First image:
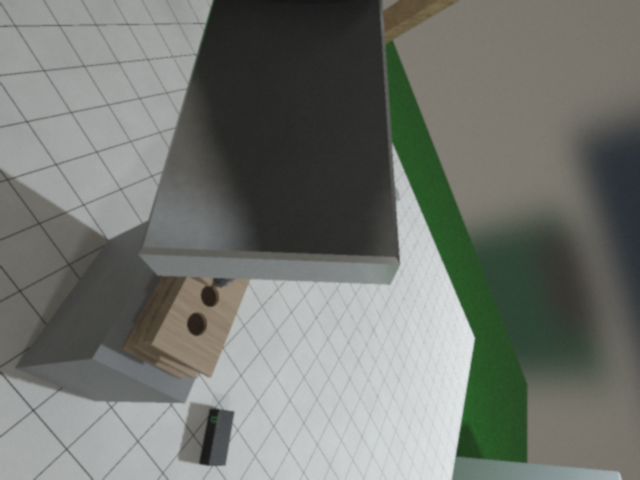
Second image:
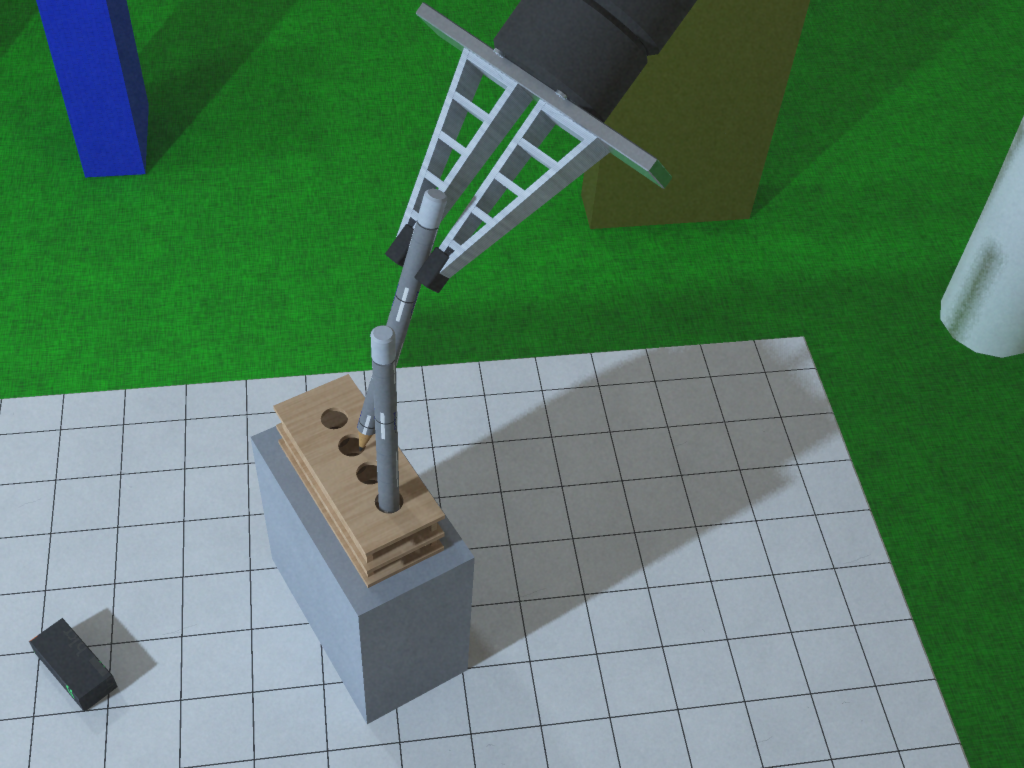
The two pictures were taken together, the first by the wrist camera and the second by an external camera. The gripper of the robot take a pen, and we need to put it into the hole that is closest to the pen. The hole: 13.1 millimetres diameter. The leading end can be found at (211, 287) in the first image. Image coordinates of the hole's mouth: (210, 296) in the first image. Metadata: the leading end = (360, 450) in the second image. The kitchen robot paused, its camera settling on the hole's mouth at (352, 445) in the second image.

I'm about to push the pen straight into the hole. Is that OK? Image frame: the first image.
No. Tilt the pen's rear end 10.1° down in the image and 14.7° away from the camera, pivoting on its leading end. Move the pen 5 mm down in the image and 2 mm toward the camera. Then slide it straight in.
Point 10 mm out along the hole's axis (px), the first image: (221, 293)
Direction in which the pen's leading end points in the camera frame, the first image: [-0.57, 0.37, 0.73]
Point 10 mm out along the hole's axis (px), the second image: (351, 432)
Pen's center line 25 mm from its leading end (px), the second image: (371, 412)
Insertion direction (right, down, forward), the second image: [-0.06, 0.63, 0.78]
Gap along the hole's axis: 0 mm
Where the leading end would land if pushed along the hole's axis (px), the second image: (360, 451)
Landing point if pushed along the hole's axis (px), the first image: (211, 287)
